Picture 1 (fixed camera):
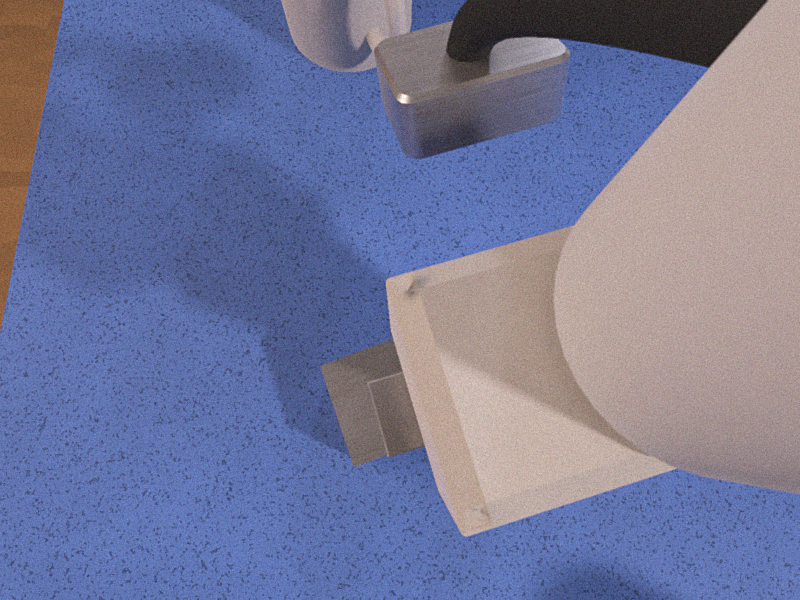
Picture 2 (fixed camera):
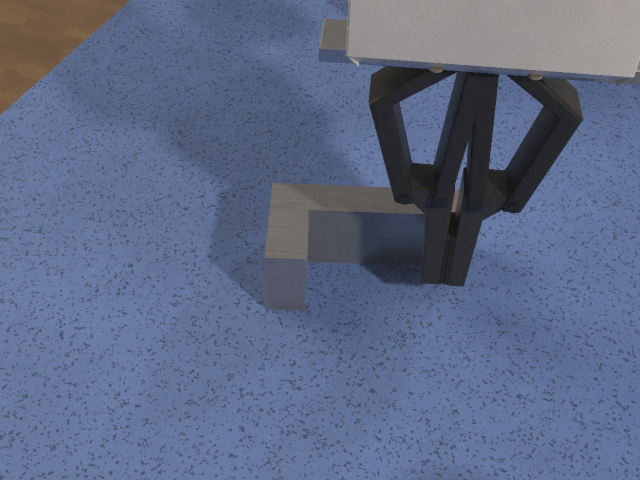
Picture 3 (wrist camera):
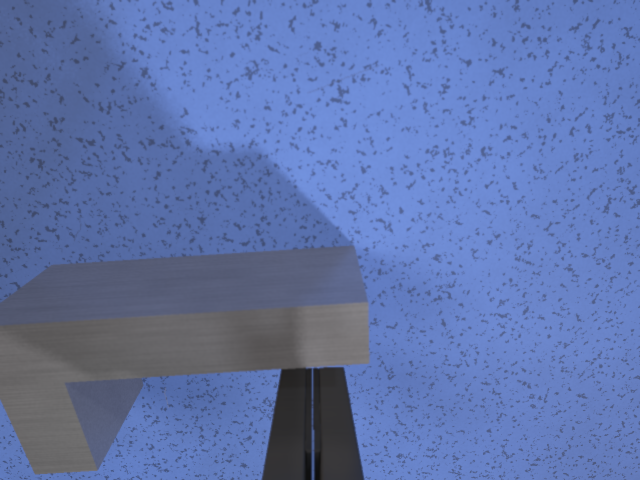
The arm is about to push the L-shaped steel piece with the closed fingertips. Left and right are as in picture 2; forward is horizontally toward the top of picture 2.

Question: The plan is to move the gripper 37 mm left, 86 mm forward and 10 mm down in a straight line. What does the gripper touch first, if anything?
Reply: The L-shaped steel piece
